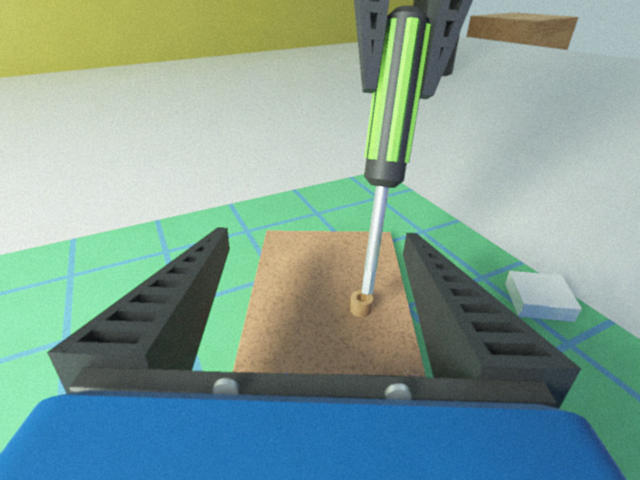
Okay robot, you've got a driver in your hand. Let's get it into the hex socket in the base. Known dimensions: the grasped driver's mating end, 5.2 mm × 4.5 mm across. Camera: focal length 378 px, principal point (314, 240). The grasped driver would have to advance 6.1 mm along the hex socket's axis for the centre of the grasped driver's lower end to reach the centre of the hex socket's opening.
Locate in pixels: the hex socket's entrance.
(362, 297)

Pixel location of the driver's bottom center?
(367, 292)

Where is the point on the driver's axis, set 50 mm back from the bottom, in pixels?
(384, 172)

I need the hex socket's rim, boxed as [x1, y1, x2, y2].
[356, 293, 367, 301]

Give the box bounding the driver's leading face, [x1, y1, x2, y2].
[361, 290, 372, 295]

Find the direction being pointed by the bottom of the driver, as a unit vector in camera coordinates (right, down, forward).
[-0.11, 0.97, 0.22]

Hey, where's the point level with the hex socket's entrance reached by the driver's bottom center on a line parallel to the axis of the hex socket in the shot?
(366, 303)

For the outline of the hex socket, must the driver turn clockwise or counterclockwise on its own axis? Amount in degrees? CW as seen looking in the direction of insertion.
Can't tell exactly from this view: somewhere between 24 degrees clockwise and 5 degrees counterclockwise. I'd look again from closer, or from another side.

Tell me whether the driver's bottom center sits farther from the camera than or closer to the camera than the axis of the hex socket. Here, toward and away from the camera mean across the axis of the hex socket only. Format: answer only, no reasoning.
closer

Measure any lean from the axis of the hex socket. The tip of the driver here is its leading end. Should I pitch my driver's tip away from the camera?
Yes.

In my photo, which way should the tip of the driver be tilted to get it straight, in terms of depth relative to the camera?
Away from the camera

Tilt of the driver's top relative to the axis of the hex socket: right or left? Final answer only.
right

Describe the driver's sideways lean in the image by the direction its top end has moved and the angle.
Right, 3°

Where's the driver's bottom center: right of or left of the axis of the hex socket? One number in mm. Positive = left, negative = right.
-2.0
